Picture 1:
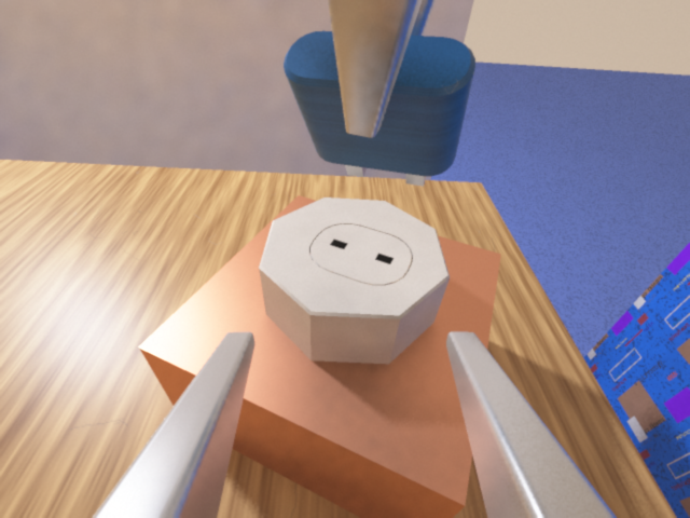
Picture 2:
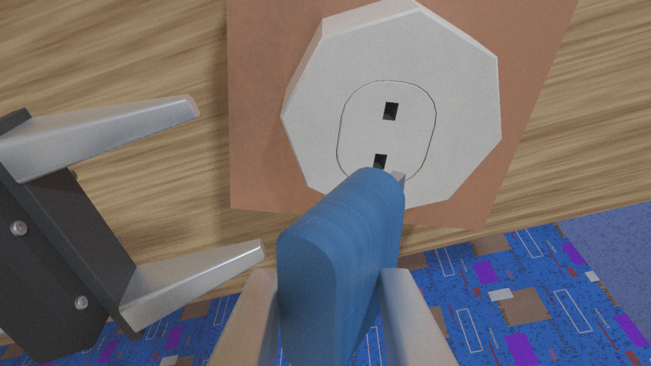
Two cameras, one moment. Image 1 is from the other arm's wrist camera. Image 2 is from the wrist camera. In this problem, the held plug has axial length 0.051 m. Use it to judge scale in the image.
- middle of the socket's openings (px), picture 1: [361, 251]
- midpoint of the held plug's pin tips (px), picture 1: [385, 176]
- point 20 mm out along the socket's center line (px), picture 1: [365, 214]
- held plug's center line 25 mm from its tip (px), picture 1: [381, 131]
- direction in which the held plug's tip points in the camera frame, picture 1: [0.16, 0.32, 0.93]
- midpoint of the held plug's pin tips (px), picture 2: [395, 210]
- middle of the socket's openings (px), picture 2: [384, 137]
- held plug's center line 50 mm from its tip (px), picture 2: [307, 314]
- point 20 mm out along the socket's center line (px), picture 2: [392, 163]
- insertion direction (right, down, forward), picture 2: [0.00, -0.54, 0.84]
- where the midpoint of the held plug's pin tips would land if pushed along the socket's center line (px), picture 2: [380, 151]
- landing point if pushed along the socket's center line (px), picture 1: [374, 256]
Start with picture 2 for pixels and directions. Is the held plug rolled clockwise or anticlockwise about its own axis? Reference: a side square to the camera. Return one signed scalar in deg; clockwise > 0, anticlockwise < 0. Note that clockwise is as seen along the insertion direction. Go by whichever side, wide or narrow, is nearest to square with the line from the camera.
-27
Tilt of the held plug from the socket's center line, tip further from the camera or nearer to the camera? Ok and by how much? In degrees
further, 14 degrees
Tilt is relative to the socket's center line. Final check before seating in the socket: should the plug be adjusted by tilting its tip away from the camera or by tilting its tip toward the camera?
It should be adjusted by tilting its tip 14° toward the camera.
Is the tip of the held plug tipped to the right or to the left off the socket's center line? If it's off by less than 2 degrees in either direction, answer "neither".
right
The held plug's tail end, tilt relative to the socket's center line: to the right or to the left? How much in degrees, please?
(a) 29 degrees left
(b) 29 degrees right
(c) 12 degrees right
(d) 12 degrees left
a
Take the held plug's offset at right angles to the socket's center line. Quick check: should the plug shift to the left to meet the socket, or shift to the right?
It should shift to the right.
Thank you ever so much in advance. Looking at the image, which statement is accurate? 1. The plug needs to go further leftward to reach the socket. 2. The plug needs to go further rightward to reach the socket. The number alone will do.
2
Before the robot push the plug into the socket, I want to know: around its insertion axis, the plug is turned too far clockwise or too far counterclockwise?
Too far counterclockwise
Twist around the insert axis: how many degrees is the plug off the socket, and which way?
6°, counterclockwise
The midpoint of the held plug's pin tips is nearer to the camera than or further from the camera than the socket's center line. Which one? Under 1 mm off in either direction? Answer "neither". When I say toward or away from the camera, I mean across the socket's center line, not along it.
further
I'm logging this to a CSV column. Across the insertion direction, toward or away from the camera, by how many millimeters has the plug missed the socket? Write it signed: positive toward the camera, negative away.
-5.7
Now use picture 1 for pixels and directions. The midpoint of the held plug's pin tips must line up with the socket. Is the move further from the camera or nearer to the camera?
further
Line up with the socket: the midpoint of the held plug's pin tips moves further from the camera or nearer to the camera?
further
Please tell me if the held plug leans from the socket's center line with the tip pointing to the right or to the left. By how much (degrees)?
right, 8 degrees
